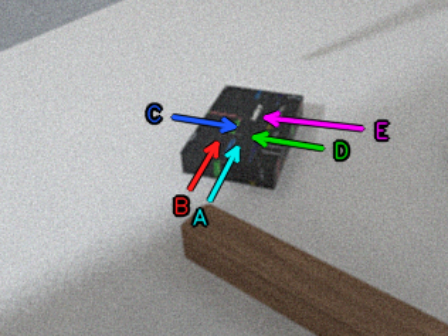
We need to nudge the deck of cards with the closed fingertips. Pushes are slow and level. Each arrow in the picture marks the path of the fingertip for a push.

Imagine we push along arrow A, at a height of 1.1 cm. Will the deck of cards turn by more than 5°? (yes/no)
no
